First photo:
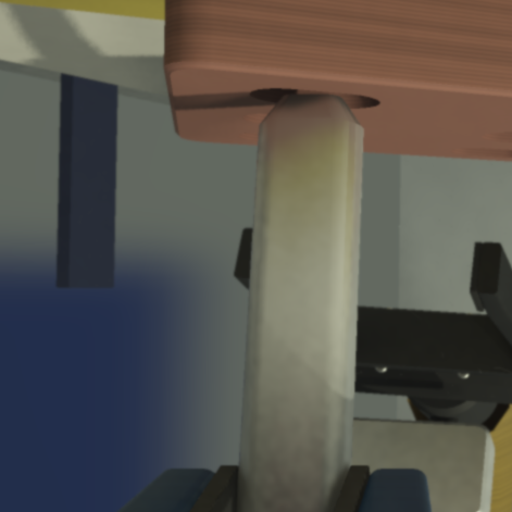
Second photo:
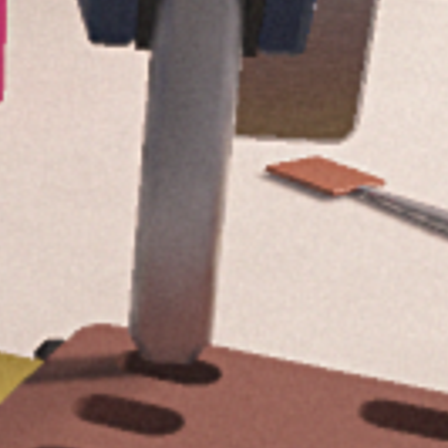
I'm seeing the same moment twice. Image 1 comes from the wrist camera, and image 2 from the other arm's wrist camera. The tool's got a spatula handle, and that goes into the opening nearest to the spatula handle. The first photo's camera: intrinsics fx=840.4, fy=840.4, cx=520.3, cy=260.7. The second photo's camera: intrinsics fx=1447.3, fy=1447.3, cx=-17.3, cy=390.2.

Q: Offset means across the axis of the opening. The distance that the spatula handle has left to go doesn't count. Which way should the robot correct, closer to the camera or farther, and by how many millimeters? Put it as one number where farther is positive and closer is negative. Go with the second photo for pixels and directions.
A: -1.9 mm
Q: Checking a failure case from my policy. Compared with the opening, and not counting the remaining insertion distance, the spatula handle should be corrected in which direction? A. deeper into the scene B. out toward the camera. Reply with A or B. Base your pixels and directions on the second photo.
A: B
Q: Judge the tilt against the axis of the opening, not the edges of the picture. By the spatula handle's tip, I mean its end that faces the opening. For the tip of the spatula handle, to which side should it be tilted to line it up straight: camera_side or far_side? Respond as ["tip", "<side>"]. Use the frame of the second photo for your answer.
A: ["tip", "far_side"]
